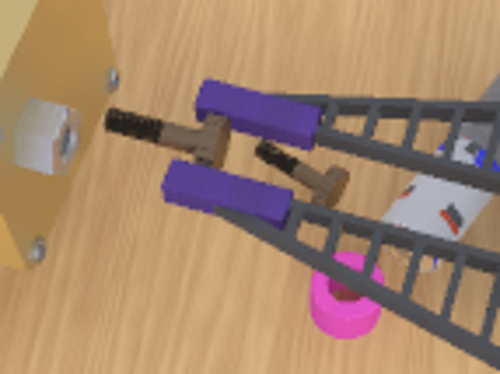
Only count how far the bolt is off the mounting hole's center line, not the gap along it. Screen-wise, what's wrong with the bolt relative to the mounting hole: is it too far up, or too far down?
It's too far up on the screen.
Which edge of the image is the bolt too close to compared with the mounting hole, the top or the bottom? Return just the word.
top
